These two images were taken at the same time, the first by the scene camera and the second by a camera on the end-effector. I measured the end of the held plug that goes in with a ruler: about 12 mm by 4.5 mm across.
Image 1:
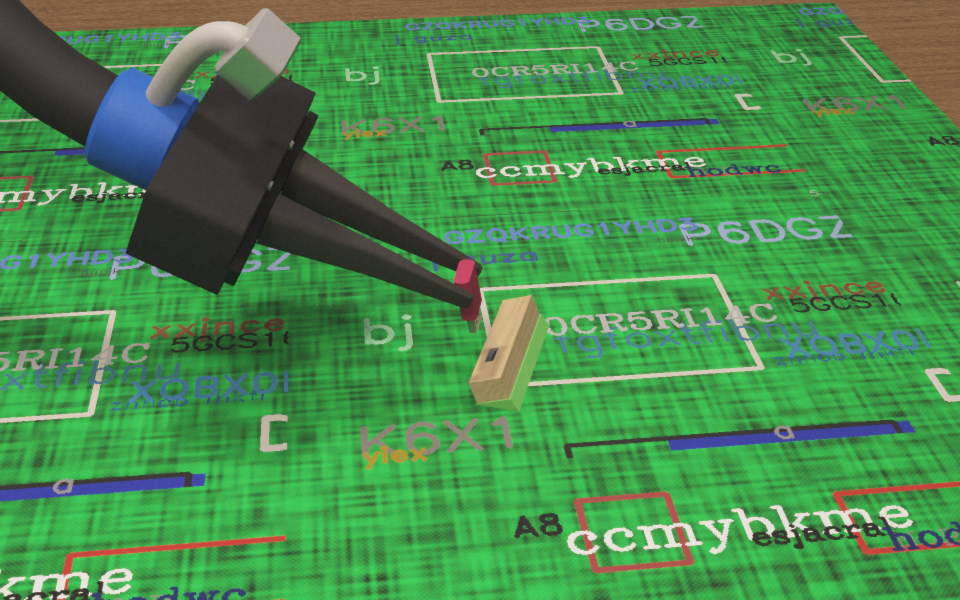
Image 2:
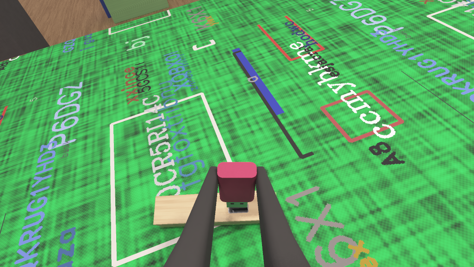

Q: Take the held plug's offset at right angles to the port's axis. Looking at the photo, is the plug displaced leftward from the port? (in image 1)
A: Yes

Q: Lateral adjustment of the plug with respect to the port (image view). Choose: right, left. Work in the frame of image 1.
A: Right

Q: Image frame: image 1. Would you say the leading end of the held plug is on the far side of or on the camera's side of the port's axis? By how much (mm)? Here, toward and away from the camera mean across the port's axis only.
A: Camera's side, 2 mm

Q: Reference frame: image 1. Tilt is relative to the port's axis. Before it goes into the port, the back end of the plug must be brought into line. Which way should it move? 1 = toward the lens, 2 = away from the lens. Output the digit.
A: 2

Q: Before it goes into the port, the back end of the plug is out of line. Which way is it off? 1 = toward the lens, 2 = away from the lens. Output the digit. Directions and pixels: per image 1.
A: 1

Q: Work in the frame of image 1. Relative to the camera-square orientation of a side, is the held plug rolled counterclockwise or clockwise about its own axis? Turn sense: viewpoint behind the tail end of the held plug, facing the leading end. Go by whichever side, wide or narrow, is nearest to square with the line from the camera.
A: Clockwise

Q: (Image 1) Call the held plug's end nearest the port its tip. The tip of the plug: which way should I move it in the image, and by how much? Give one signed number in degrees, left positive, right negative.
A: -9°

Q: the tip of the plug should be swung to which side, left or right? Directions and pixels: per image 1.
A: right
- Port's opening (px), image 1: (491, 354)
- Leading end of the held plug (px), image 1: (475, 325)
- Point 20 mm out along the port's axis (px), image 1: (479, 325)
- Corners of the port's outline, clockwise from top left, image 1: (490, 349), (498, 347), (493, 360), (485, 361)
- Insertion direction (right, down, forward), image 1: [0.35, 0.82, 0.45]
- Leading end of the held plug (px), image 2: (237, 204)
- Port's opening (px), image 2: (238, 208)
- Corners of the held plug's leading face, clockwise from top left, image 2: (226, 200), (247, 200), (247, 207), (226, 207)
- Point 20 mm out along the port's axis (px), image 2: (232, 203)
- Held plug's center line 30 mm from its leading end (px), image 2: (237, 179)
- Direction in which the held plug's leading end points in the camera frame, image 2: [0.00, 0.60, 0.80]
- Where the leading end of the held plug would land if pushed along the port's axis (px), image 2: (242, 209)
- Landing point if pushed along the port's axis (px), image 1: (489, 358)
